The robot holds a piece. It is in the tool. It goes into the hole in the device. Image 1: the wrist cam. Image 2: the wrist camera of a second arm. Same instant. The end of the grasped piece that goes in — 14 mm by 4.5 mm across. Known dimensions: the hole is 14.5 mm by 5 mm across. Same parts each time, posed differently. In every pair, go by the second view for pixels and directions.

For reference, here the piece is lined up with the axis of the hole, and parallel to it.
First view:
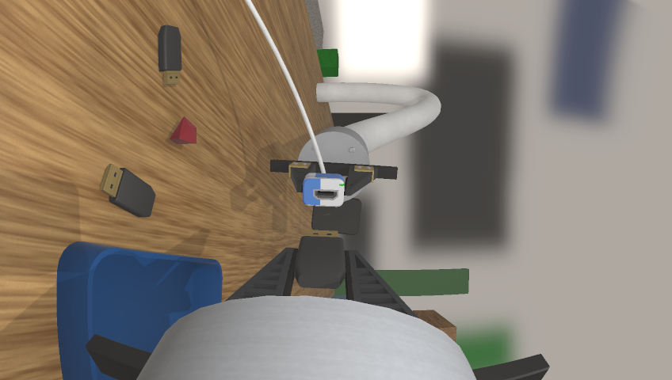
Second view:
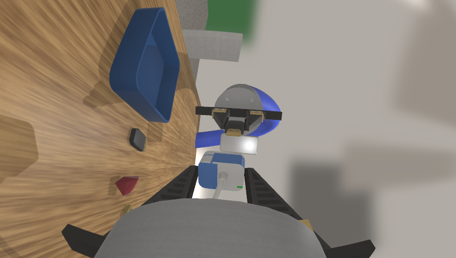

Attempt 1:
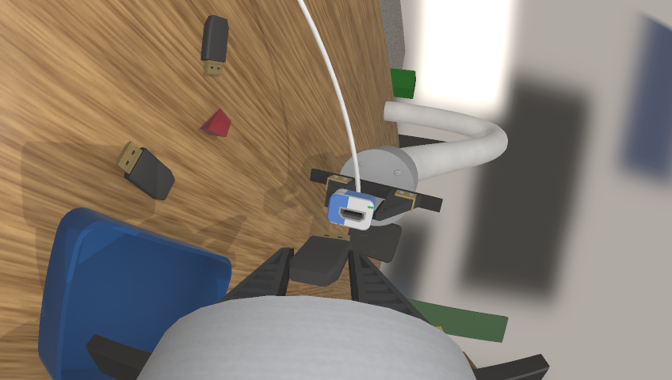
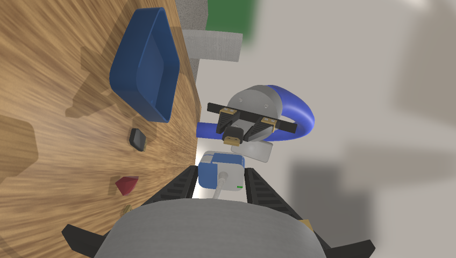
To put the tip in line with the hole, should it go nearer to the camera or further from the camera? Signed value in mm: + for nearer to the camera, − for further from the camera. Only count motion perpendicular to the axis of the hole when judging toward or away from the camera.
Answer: 2.2
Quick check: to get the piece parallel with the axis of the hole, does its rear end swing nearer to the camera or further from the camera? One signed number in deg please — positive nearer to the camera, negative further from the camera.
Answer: 0

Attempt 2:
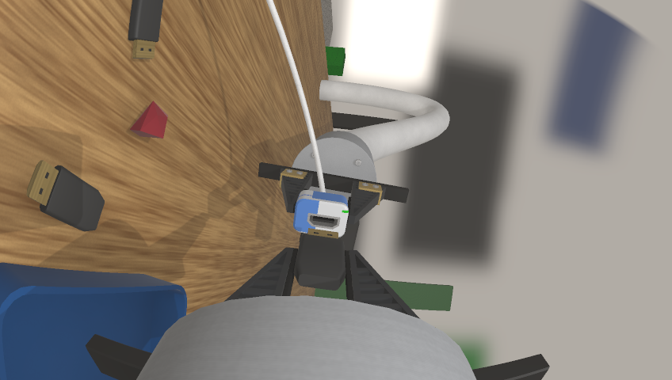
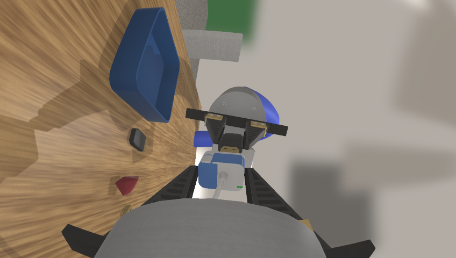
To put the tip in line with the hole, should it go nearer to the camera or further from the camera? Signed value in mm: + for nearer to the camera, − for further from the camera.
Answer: 0.1
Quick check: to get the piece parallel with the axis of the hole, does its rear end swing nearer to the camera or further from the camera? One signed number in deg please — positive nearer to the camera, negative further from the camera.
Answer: 0
